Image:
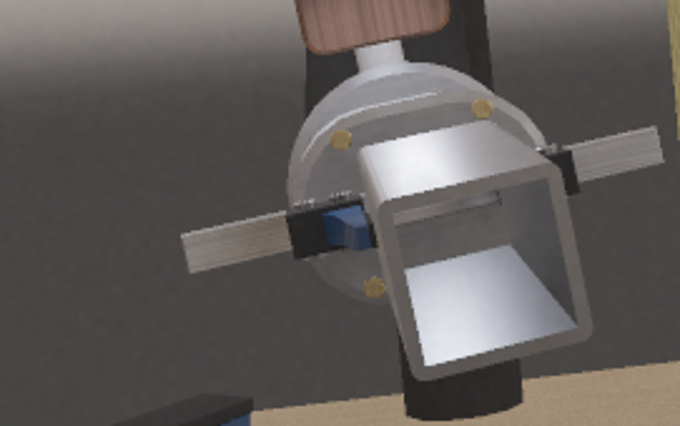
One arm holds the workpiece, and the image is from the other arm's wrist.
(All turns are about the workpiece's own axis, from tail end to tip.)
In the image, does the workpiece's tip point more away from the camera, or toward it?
toward
